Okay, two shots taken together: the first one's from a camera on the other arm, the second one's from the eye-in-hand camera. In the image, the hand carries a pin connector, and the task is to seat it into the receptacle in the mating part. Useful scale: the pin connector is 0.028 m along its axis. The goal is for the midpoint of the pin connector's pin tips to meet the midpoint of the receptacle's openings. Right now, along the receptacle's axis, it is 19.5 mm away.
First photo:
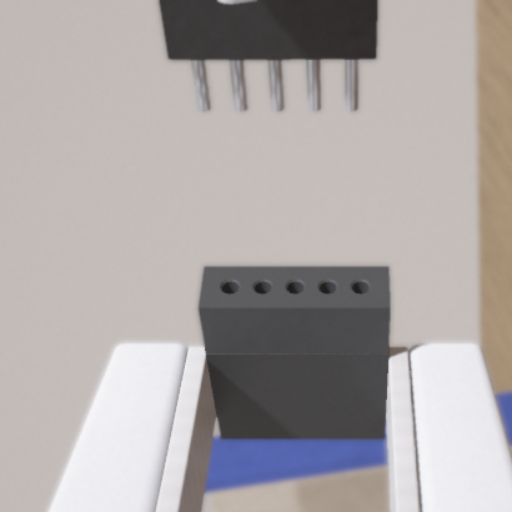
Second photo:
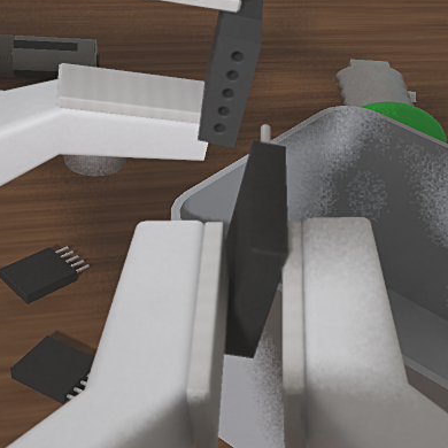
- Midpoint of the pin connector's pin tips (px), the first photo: [277, 108]
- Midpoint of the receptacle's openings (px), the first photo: [295, 286]
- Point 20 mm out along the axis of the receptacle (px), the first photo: [286, 133]
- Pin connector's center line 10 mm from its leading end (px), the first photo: [271, 10]
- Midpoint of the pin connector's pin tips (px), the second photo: [254, 167]
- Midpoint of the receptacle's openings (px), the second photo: [228, 94]
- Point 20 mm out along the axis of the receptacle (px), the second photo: [221, 168]
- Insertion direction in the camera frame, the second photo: [-0.03, -0.63, 0.77]
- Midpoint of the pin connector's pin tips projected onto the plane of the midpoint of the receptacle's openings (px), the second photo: [257, 95]
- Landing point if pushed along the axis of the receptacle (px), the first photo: [287, 256]
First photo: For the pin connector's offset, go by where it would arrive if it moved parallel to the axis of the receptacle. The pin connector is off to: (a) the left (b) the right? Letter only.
a
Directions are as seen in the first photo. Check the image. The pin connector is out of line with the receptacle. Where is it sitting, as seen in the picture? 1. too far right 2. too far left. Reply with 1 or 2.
2
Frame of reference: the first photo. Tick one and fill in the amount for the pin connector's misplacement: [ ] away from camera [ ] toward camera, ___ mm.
Away from camera, 4.7 mm
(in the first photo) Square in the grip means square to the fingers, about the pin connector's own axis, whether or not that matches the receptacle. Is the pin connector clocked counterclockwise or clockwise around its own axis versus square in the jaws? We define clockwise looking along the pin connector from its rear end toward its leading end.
Clockwise
